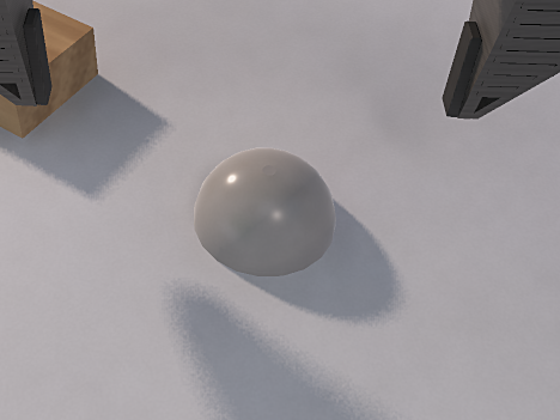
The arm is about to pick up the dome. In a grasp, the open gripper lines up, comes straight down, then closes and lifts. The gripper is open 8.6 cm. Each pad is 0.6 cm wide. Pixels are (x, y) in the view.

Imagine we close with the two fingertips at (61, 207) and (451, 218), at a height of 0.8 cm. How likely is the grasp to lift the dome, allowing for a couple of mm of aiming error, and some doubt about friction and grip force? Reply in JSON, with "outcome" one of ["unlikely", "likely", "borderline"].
{"outcome": "borderline"}
